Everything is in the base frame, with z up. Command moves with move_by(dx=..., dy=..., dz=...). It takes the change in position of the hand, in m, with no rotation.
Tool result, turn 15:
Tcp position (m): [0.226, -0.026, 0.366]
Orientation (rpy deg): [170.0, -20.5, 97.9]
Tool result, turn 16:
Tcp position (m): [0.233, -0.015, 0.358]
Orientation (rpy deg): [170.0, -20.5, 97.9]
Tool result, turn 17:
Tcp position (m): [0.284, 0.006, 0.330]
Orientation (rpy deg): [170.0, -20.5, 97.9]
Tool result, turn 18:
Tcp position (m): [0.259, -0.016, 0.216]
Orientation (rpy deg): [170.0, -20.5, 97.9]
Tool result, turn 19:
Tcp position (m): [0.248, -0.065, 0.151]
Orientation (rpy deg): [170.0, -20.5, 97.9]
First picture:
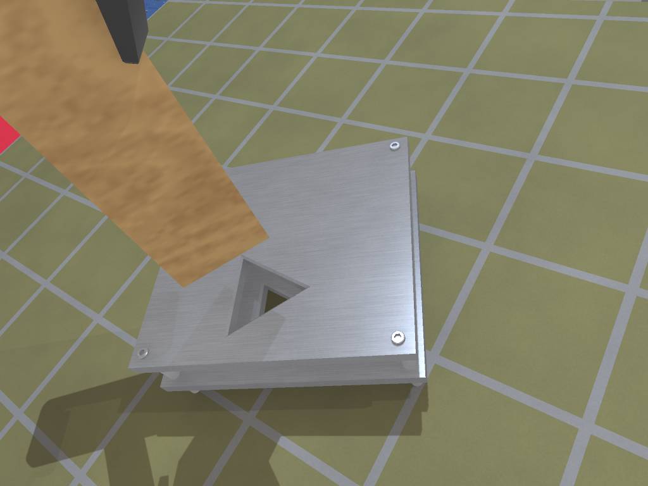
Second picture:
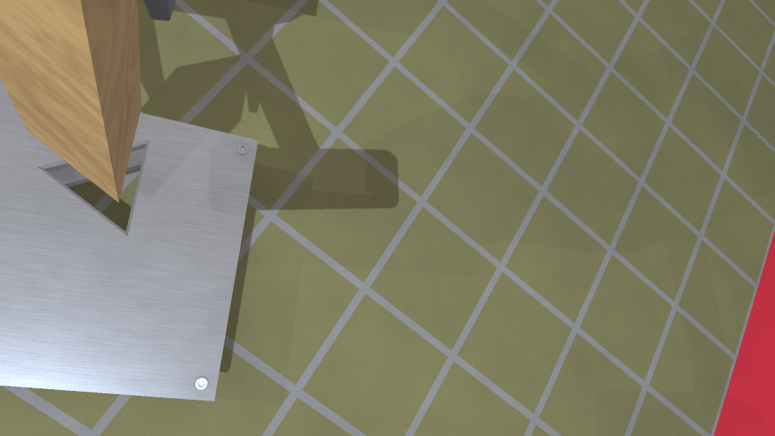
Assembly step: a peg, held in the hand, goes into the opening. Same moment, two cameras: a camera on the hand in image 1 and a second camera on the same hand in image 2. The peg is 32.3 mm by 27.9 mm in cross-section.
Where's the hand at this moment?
[0.248, -0.065, 0.151]
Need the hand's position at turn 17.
[0.284, 0.006, 0.330]
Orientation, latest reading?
[170.0, -20.5, 97.9]
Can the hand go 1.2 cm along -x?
move_by(dx=-0.012, dy=0.000, dz=0.000)
